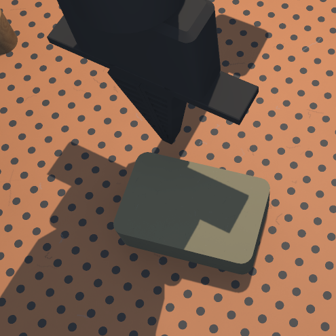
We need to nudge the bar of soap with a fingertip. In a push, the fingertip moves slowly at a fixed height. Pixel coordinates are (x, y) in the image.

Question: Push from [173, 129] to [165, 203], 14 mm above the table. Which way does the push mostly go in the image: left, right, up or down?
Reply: down

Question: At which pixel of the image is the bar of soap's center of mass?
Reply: [194, 212]

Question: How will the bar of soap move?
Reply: It slides, and turns counterclockwise by about 25° (seen from above).
